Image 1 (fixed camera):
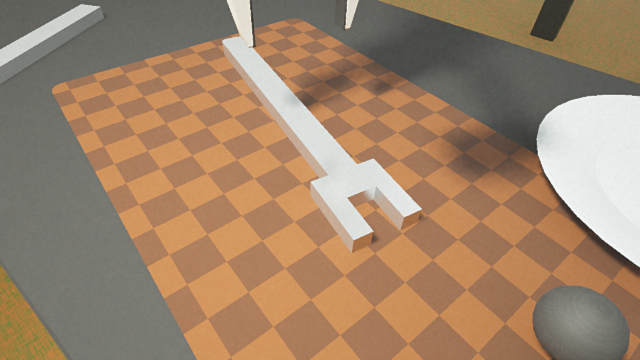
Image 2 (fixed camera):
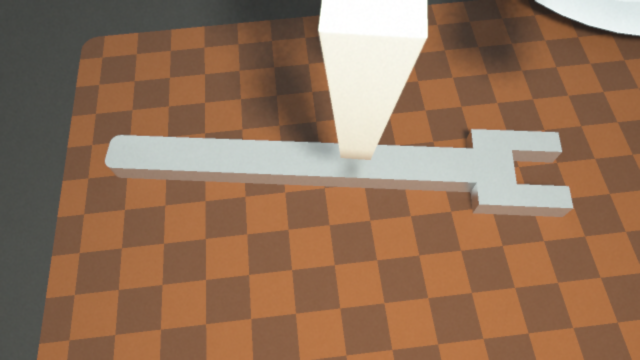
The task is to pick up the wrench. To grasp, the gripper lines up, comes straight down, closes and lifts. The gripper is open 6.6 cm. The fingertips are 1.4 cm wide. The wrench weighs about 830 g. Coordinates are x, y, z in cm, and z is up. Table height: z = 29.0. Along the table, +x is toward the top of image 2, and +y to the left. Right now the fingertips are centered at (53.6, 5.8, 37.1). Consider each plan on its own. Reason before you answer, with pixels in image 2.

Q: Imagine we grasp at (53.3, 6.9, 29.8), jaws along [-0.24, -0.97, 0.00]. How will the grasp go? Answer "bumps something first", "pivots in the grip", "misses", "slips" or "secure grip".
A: Open fingertips: (286, 155) and (388, 176)
Their height above the table: 0.8 cm
Way in: a finger hits the wrench at (388, 179).
Answer: bumps something first

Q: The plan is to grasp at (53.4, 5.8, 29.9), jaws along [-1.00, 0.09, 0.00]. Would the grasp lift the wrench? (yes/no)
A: Open fingertips: (349, 211) and (356, 119)
Their height above the table: 0.9 cm
Way in: clear.
The fingers overlap it by 0.5 cm from their tips.
Width at the pads: 2.3 cm
Once gripped, the pads press on it head-on.
Weight: about 830 g
Center of mass: (353, 165), 0.0 cm horizontally from the middle of where it's gripped
The pads can hold that.
Answer: yes

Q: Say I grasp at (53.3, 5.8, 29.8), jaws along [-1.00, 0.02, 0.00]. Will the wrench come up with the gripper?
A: Open fingertips: (354, 214) and (353, 121)
Their height above the table: 0.8 cm
Way in: clear.
The fingers overlap it by 0.6 cm from their tips.
Width at the pads: 2.3 cm
Once gripped, the pads press on it head-on.
Weight: about 830 g
Center of mass: (353, 165), 0.1 cm horizontally from the middle of where it's gripped
The pads can hold that.
Answer: Yes

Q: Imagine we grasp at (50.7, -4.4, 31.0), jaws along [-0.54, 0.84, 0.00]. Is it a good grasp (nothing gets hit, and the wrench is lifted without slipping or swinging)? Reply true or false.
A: Open fingertips: (489, 224) and (574, 167)
Their height above the table: 2.0 cm
Way in: clear.
Between the pads: nothing. They close 0.6 cm short of it.
Answer: false

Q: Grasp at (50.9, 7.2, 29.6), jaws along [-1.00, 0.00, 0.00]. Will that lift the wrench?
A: Open fingertips: (332, 254) and (331, 154)
Their height above the table: 0.6 cm
Way in: a finger hits the wrench at (321, 148).
Answer: No
